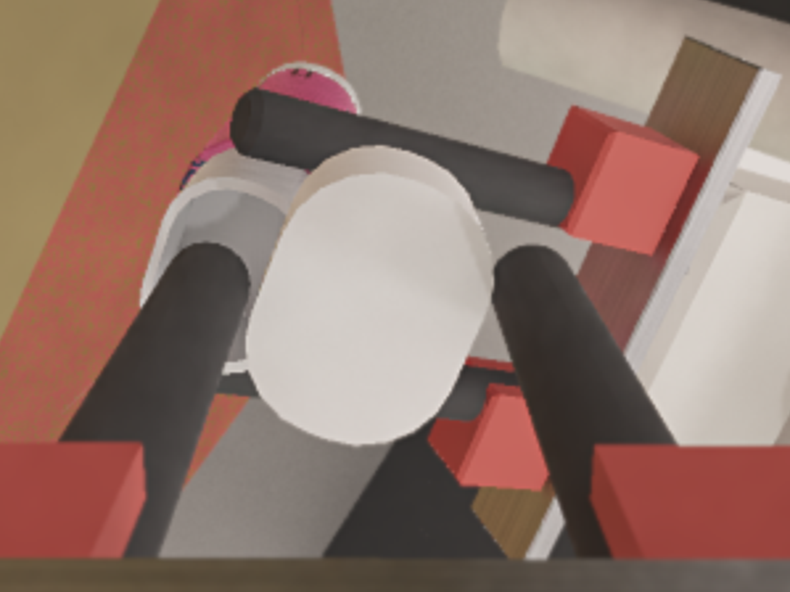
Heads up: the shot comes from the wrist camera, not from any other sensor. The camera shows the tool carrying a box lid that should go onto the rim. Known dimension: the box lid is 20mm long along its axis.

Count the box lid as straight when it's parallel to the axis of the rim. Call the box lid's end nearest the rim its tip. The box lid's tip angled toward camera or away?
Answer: away

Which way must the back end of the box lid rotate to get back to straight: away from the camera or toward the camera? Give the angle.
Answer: Away from the camera, 2.8°

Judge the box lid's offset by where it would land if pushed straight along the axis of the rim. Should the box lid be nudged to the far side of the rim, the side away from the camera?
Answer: Yes

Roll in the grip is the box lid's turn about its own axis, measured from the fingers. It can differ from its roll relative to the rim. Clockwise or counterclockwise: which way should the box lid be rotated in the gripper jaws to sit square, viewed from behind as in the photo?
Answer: Counterclockwise

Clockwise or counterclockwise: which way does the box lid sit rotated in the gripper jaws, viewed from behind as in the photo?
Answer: Clockwise

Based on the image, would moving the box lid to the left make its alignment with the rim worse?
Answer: No

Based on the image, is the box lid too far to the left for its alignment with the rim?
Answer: No

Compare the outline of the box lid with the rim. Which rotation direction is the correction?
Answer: Counterclockwise
